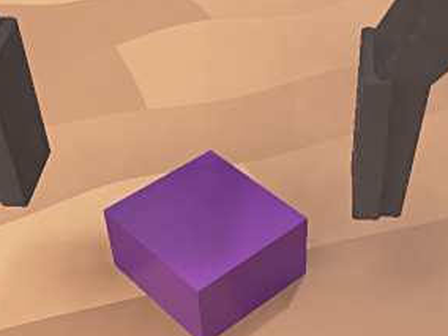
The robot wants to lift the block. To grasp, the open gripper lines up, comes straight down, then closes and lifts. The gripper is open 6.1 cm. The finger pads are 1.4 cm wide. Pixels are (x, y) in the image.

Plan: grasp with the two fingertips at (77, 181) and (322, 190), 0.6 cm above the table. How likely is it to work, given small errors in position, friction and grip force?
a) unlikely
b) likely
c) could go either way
a
